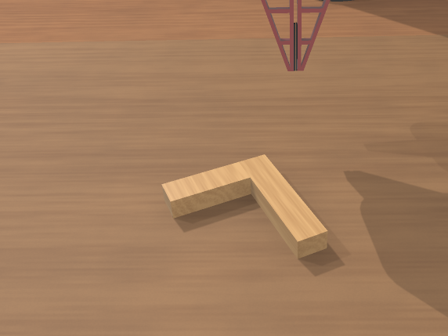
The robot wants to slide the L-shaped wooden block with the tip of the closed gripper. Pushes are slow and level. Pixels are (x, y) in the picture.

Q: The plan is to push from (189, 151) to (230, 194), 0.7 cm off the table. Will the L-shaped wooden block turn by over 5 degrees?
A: Yes.
